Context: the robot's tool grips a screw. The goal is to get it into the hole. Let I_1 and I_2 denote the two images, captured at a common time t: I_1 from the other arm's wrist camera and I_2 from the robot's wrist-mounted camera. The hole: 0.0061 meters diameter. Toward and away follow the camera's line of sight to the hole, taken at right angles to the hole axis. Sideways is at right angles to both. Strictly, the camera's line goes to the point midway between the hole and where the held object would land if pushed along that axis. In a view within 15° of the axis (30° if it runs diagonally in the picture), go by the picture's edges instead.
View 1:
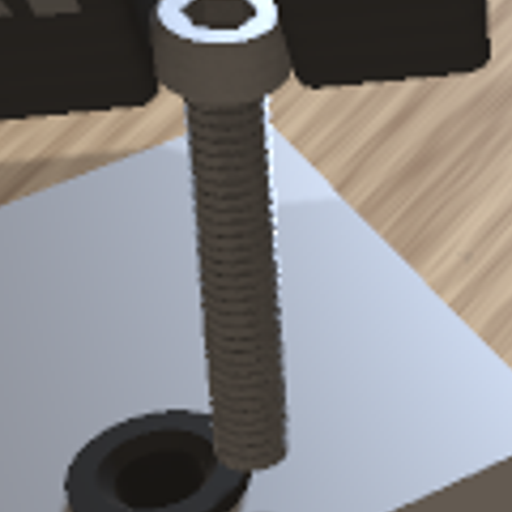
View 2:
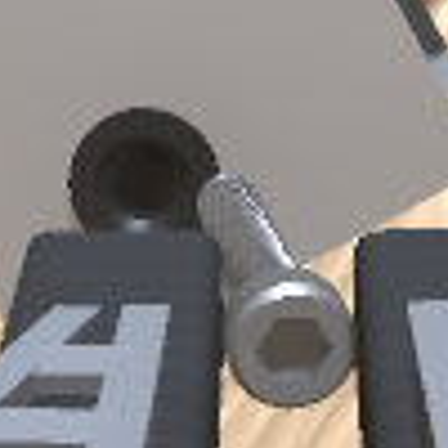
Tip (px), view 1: x=251, y=449
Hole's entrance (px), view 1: x=156, y=468
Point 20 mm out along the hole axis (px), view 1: x=78, y=222
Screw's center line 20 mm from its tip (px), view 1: x=233, y=196
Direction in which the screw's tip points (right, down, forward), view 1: [-0.10, 0.72, 0.68]
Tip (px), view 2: x=227, y=203
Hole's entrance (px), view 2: x=143, y=186
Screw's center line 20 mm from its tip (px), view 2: x=263, y=282
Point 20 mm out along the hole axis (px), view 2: x=116, y=261
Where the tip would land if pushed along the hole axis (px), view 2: x=228, y=198
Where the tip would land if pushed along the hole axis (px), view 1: x=256, y=468
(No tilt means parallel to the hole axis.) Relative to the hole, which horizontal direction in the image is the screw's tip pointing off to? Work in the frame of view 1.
Left
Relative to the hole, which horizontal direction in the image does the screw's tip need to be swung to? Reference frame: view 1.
Right
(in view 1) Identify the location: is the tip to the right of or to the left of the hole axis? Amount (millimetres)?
6.2 mm right
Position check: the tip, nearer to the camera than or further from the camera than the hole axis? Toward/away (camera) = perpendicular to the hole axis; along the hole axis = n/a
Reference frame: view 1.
Nearer
